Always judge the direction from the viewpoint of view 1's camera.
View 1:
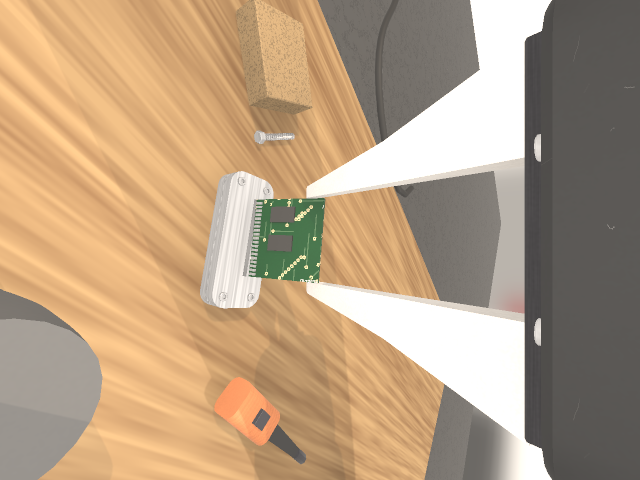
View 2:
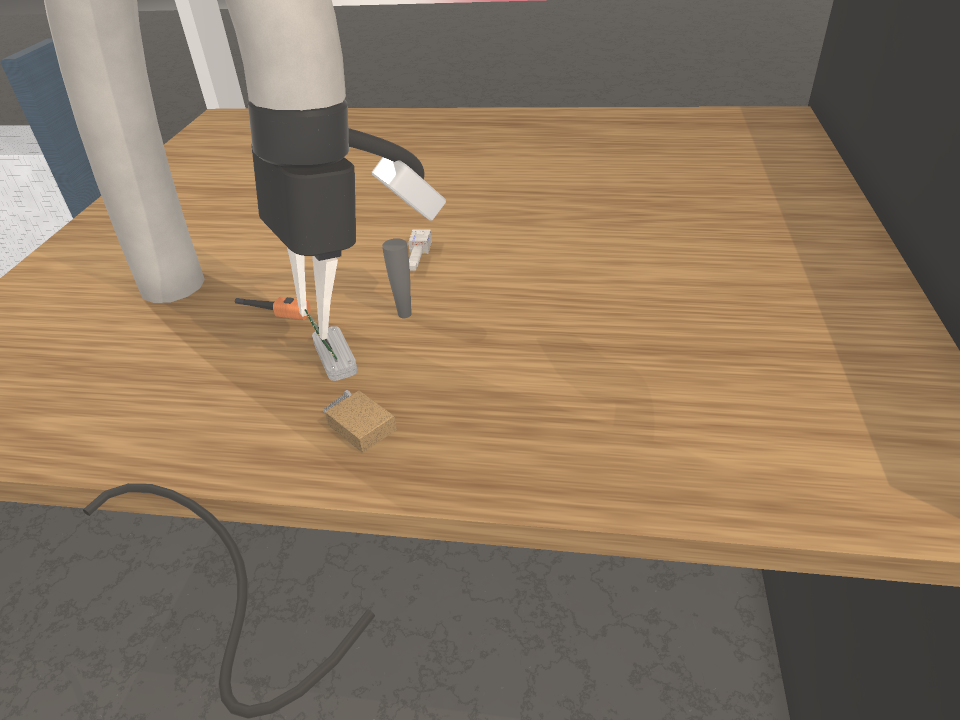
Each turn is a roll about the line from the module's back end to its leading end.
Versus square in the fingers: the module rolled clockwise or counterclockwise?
clockwise

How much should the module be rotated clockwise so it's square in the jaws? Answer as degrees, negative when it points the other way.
-7

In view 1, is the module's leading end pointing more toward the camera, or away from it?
away
